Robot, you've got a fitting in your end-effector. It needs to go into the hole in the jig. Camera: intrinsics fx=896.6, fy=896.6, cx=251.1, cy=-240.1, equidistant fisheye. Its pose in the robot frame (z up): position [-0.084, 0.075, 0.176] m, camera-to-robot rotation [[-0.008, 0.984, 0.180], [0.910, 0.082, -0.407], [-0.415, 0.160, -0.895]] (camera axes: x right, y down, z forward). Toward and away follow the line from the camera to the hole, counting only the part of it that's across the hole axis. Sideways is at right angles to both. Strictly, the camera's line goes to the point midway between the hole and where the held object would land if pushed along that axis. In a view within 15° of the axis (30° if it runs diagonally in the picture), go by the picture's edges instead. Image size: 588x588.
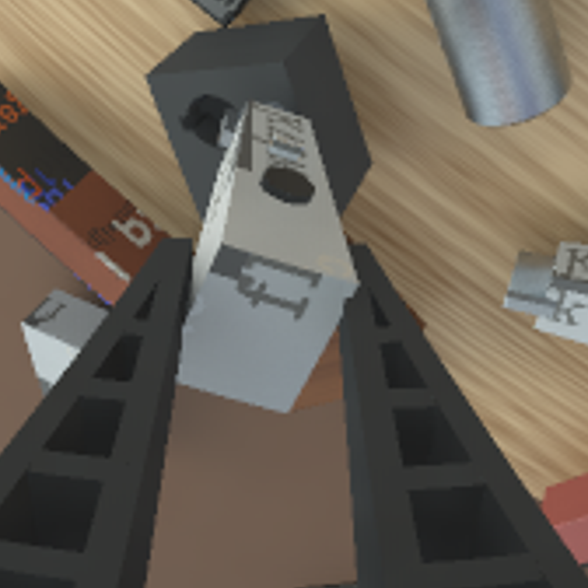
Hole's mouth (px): [215, 122]
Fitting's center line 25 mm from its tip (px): [262, 181]
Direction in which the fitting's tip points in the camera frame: [0.03, -0.01, 1.00]
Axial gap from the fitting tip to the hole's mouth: 2.8 mm
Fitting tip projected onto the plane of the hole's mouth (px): [269, 121]

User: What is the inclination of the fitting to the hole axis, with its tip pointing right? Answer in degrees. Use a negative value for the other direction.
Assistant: -13

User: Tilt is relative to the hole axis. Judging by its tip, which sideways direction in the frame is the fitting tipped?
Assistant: Left

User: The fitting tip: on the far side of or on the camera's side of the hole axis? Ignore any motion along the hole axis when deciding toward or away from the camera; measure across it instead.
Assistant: Camera's side

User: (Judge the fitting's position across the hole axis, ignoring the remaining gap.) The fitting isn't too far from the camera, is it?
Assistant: No, it isn't.

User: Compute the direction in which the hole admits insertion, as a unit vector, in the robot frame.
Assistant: [0.00, 0.00, -1.00]

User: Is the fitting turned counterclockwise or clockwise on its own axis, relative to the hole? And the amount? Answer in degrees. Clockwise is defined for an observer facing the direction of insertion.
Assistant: 38 deg clockwise

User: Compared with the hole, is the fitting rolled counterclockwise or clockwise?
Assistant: Clockwise

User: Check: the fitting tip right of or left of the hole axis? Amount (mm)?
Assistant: 8.9 mm right

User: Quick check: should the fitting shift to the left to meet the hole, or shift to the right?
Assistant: It should shift to the left.

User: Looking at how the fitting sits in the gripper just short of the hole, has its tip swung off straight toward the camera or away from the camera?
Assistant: Its tip has swung 21° away from the camera.

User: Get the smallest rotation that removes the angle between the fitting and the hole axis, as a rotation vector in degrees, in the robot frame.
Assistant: [23, 10, 0]

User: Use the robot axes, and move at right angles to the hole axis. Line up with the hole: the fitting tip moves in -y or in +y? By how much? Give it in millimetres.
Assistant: 13.0 mm -y

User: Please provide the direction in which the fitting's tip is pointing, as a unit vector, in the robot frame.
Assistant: [0.17, -0.38, -0.91]
